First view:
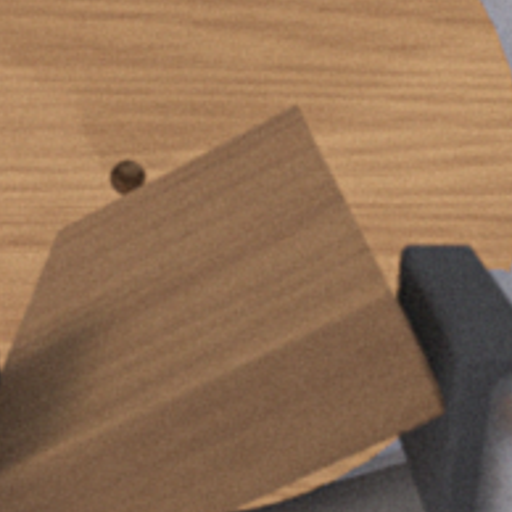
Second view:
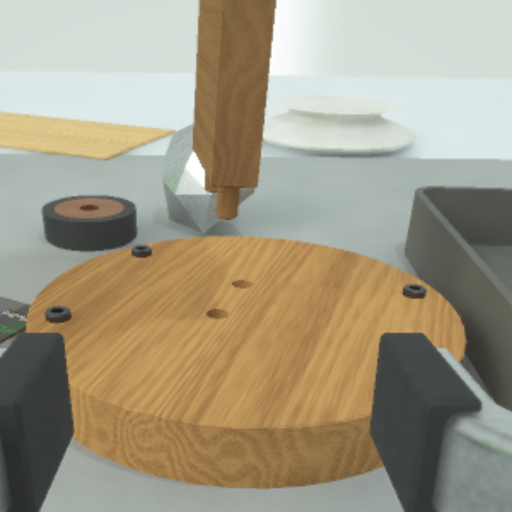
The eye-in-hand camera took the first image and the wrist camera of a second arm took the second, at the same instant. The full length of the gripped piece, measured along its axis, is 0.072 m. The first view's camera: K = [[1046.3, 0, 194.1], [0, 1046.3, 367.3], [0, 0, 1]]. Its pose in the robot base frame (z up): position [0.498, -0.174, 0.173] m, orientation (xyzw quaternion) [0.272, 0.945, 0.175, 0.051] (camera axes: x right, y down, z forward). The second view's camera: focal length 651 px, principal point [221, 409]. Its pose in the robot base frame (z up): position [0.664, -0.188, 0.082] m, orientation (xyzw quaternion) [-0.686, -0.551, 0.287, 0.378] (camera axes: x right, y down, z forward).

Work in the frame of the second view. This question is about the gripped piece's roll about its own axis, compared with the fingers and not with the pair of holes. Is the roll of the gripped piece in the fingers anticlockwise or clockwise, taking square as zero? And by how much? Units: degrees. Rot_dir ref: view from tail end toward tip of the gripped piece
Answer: Anticlockwise, 28 deg

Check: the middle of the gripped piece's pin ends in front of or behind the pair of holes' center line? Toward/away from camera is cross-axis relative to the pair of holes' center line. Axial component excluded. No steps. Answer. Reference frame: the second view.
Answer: Behind

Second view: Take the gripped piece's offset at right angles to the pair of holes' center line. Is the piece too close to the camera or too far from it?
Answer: Too far

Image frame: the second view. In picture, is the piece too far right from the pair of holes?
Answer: No

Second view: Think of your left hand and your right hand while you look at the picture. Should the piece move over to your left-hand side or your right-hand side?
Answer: It should move over to the right-hand side.

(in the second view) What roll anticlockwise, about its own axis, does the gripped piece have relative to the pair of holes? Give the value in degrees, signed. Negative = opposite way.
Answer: 28

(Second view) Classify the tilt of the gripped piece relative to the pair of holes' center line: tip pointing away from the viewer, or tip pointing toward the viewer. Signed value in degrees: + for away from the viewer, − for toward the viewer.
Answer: 1

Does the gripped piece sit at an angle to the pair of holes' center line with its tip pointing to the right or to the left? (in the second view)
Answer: Left

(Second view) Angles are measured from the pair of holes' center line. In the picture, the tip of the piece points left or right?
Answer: left
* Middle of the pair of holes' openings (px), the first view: [194, 178]
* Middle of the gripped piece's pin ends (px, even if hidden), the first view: [193, 186]
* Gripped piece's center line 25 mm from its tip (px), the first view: [193, 245]
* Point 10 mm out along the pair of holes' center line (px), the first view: [194, 191]
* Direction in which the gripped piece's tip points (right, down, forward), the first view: [0.00, -0.41, 0.91]
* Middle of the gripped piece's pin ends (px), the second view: [219, 203]
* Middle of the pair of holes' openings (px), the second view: [230, 298]
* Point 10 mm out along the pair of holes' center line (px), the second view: [231, 260]
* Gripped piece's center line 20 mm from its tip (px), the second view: [226, 112]
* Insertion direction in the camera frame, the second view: [-0.02, 0.83, 0.55]
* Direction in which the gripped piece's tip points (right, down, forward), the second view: [-0.07, 0.82, 0.56]
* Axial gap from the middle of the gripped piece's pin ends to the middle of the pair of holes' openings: 24 mm
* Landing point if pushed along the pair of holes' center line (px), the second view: [217, 296]
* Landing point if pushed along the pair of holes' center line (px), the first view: [194, 155]

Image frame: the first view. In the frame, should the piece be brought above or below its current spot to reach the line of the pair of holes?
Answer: Below
